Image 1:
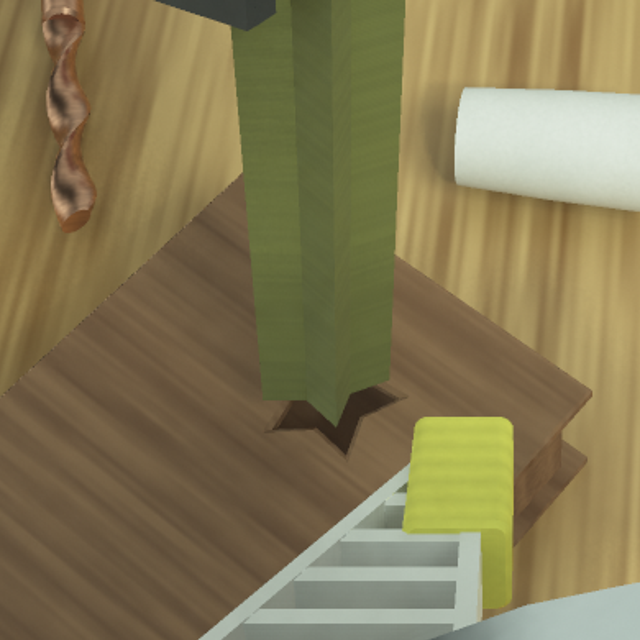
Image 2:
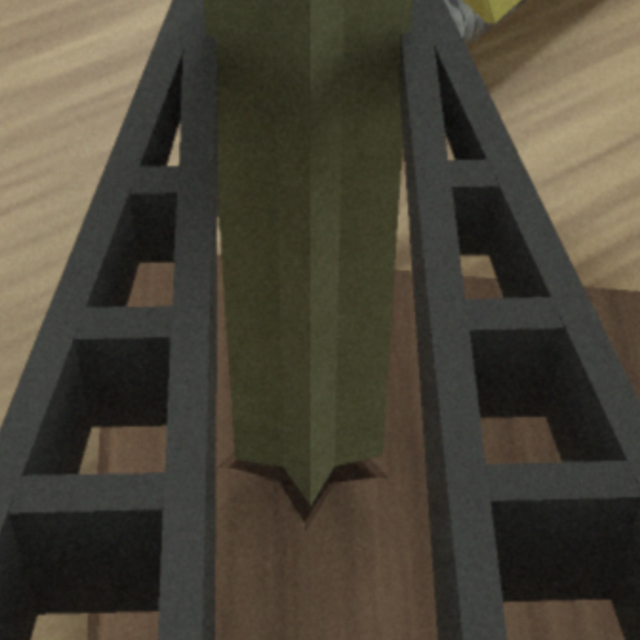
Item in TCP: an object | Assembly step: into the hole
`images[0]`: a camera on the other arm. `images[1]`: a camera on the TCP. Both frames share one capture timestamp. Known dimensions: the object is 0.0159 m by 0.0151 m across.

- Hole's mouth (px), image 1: [331, 393]
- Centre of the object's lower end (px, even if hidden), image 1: [322, 378]
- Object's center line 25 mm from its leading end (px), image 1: [319, 243]
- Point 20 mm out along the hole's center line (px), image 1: [307, 311]
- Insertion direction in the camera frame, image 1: [0.00, 0.42, 0.91]
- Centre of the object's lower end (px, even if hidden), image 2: [308, 441]
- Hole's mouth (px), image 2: [303, 447]
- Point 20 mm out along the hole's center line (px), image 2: [338, 348]
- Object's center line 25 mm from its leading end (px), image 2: [308, 310]
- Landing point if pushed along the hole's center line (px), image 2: [303, 454]
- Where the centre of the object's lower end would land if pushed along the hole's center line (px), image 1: [326, 389]
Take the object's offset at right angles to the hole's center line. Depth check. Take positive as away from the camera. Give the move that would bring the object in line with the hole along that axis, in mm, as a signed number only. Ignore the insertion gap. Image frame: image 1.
-0.7
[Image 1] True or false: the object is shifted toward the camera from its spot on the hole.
False
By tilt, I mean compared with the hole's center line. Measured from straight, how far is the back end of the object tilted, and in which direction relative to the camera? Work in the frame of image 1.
6°, away from the camera
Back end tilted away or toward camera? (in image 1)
away
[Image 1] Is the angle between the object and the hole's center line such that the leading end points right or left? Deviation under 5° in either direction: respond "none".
Left
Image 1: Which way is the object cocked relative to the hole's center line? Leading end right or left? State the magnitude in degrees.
9° left
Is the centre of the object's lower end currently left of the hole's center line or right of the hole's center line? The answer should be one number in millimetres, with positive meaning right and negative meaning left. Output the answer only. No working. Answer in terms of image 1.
-0.5
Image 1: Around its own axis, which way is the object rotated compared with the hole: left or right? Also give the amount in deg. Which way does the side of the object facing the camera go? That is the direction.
0°
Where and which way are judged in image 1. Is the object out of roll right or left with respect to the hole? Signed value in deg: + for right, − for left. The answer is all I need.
0
